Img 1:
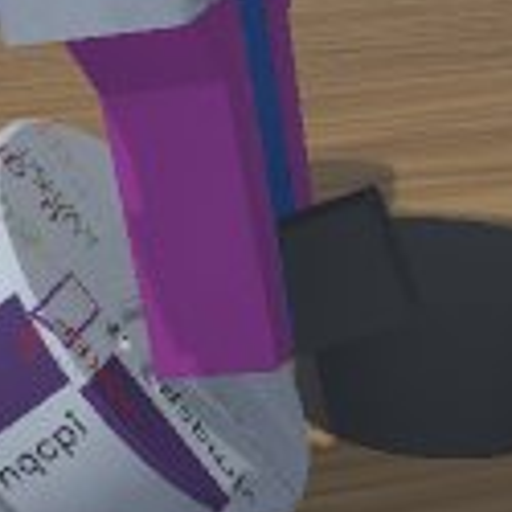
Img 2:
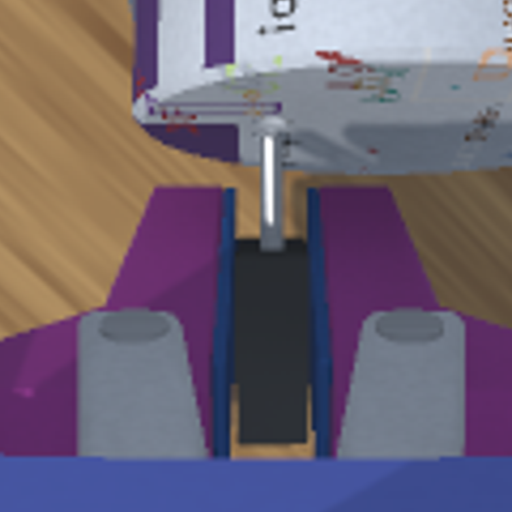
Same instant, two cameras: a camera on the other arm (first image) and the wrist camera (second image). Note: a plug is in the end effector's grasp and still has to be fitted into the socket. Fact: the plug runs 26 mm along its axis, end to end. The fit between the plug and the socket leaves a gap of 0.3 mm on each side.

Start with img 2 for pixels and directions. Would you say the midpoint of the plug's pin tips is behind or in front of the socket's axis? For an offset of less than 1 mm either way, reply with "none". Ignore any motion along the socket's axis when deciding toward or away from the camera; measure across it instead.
in front

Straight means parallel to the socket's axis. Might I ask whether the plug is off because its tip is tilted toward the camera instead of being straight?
Yes

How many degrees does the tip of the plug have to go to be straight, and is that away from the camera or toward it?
17°, away from the camera
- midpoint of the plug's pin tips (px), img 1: [134, 337]
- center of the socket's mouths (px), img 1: [135, 357]
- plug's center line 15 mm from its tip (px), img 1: [284, 287]
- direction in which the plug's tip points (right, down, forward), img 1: [-0.87, 0.28, 0.40]
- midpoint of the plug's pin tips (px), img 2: [271, 138]
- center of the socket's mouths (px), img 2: [270, 128]
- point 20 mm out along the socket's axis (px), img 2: [271, 360]
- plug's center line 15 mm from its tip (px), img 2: [271, 311]
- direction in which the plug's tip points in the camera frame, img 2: [0.00, -1.00, -0.02]
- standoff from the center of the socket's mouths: 1.2 mm
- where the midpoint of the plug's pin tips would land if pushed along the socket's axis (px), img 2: [271, 124]
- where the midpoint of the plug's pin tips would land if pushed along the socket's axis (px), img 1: [125, 344]

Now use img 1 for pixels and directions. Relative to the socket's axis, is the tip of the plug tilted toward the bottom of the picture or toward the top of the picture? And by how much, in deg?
16° up

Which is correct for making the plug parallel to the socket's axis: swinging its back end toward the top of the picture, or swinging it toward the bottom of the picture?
up

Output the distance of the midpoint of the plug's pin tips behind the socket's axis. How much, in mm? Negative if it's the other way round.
-0.1

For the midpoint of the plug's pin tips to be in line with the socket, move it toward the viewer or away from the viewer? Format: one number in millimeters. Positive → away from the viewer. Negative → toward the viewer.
0.1
